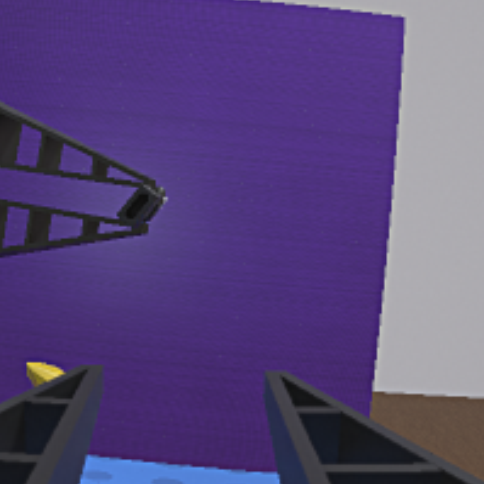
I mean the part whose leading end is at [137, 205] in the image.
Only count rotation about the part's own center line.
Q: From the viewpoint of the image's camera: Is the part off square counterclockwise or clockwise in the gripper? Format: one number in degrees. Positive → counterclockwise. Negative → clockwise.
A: -30

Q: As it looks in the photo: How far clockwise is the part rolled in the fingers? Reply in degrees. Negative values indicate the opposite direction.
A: +30

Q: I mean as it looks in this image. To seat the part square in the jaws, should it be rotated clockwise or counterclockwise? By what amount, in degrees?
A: Counterclockwise, 30°
